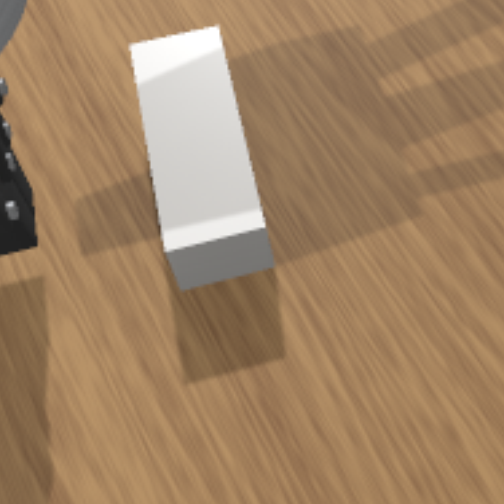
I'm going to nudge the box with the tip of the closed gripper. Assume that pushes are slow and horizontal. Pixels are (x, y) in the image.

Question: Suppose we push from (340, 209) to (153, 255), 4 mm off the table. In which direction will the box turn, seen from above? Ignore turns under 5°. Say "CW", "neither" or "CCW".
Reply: CW
